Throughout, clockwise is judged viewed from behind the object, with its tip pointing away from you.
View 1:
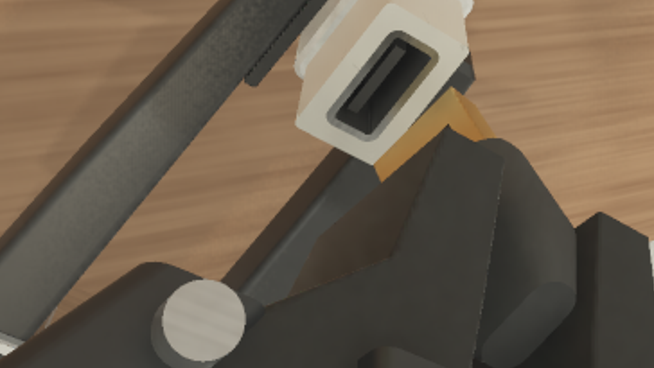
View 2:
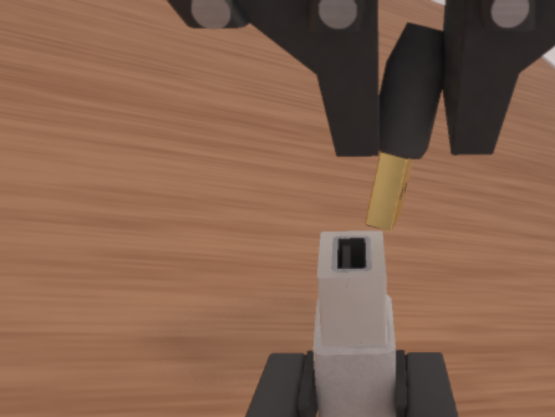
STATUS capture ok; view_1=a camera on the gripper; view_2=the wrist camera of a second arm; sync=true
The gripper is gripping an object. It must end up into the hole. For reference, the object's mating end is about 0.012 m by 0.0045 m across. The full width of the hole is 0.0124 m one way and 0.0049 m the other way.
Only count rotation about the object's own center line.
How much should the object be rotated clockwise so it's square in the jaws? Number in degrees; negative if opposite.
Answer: -11
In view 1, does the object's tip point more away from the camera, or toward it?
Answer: away
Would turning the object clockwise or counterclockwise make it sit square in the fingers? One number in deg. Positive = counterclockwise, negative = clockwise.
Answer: 11
